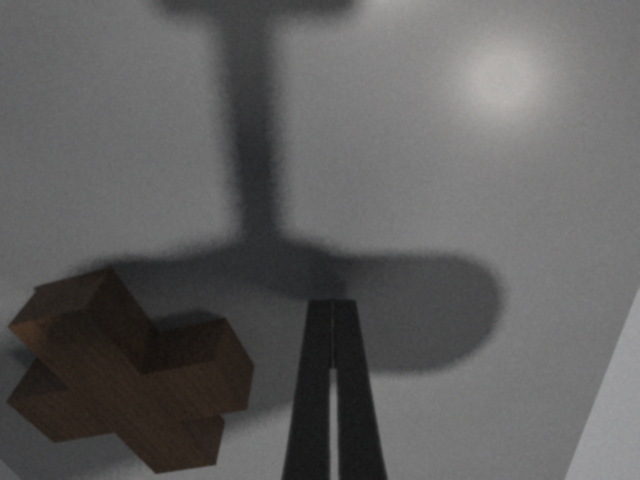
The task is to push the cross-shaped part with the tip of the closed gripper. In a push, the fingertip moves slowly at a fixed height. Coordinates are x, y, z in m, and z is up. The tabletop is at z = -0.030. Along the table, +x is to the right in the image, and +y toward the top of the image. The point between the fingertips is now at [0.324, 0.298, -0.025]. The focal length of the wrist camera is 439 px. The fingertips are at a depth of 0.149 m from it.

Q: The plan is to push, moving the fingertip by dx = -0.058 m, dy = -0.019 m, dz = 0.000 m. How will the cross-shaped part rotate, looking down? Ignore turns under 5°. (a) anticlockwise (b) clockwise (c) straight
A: a

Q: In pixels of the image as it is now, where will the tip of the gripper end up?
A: [173, 342]

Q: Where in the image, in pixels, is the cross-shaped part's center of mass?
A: [136, 382]

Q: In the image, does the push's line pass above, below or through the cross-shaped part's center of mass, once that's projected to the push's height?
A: Above it

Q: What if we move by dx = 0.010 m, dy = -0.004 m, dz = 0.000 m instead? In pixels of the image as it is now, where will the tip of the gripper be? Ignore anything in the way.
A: [360, 315]
